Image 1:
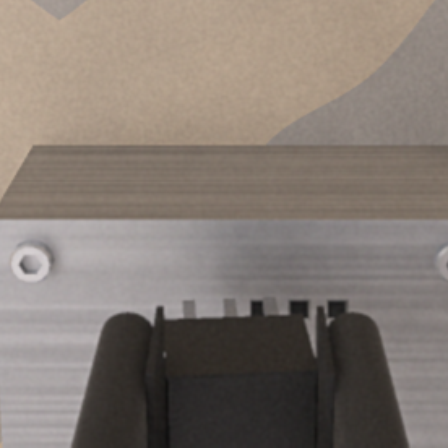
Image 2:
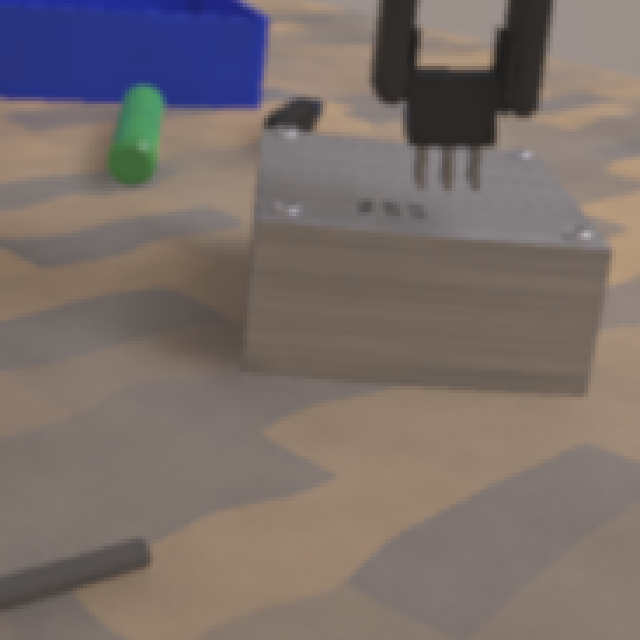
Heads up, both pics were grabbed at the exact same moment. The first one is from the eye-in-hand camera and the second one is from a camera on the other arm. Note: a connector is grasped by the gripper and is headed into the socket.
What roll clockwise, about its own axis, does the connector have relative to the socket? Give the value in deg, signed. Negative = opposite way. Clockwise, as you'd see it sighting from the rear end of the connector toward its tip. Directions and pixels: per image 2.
0
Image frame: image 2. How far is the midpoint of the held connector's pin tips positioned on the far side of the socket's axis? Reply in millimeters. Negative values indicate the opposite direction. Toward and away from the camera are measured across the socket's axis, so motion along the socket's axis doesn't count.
-3.0
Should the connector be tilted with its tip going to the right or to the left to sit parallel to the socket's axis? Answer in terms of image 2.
Left
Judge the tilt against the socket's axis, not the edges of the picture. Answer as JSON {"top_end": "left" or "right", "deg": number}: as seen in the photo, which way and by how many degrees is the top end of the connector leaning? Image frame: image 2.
{"top_end": "left", "deg": 4}
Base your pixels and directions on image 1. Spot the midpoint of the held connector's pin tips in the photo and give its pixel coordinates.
[229, 322]
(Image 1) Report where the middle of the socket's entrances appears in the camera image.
[299, 327]
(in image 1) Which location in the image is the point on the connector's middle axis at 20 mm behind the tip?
[241, 411]
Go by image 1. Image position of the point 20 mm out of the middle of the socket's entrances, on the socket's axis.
[308, 412]
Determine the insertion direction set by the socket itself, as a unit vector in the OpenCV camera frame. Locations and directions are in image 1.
[0.00, -0.24, 0.97]
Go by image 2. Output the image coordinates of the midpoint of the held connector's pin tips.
[446, 185]
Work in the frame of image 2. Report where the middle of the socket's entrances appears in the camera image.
[391, 208]
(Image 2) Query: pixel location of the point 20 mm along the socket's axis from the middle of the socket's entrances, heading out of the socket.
[404, 108]
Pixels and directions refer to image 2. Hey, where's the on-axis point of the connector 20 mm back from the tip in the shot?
[452, 82]
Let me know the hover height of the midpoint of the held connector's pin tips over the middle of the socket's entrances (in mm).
6.8 mm
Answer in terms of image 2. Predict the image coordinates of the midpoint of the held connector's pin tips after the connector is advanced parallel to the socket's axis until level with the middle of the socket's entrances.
[441, 219]
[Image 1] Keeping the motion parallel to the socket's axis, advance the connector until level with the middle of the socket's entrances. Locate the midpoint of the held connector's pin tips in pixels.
[229, 297]
